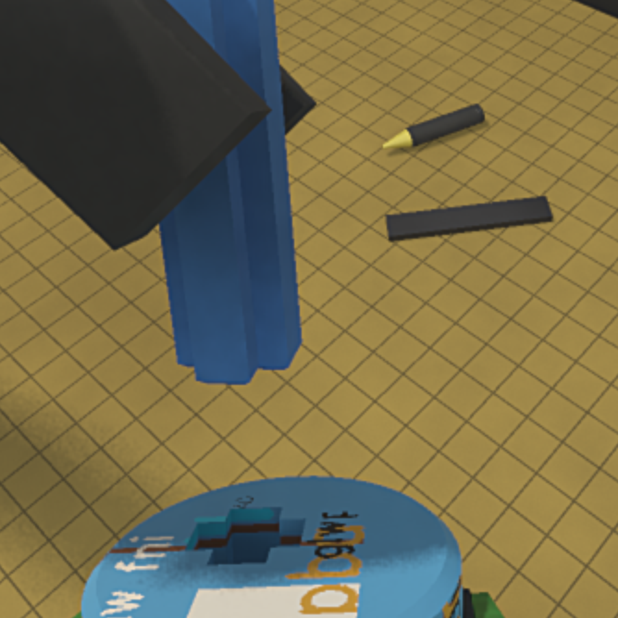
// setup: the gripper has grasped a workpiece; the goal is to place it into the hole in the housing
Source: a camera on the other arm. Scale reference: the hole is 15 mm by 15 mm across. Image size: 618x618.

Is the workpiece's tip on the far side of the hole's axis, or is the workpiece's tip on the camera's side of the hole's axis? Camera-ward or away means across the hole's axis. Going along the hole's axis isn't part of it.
Camera's side
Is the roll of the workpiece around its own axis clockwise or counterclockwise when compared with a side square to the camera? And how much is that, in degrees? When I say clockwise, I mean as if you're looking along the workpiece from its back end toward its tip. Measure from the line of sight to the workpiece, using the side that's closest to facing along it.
20° clockwise
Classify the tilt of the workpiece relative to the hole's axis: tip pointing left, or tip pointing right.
Right
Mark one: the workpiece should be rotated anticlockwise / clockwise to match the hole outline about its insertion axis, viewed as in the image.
anticlockwise
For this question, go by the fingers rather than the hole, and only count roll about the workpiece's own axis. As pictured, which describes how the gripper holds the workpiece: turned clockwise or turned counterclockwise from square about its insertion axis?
It's held turned clockwise from square.
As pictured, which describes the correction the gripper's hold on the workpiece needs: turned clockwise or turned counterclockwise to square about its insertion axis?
It needs to be turned counterclockwise.
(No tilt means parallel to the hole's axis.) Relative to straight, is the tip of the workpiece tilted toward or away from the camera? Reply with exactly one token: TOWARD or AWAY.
AWAY
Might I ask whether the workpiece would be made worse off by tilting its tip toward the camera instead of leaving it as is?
No
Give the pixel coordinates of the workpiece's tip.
[241, 359]
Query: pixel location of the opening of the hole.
[247, 534]
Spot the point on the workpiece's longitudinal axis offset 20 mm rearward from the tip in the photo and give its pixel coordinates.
[225, 211]
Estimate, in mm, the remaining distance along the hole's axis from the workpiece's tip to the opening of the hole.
25.0 mm
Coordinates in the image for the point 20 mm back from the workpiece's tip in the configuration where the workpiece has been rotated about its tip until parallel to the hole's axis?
[232, 203]
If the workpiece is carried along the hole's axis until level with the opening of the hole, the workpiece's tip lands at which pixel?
[253, 544]
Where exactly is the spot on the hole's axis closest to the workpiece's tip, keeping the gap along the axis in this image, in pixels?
[235, 353]
